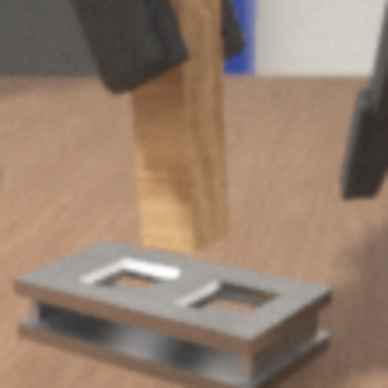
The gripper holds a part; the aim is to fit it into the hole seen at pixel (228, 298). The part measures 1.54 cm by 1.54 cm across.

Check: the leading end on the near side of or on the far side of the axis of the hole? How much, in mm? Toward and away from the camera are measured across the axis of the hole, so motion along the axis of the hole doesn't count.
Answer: Unclear from this view: probably between 2.0 mm to the far side and 13.0 mm to the far side. I'd look again from closer, or from another side.
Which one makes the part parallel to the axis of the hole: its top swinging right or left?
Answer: right
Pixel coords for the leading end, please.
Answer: (186, 242)
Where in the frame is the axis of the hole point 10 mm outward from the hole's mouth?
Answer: (228, 260)
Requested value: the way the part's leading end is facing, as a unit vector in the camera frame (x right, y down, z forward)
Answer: [0.07, 0.92, 0.38]
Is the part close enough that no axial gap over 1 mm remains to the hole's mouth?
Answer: no
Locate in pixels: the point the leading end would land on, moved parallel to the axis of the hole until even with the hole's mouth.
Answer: (187, 291)
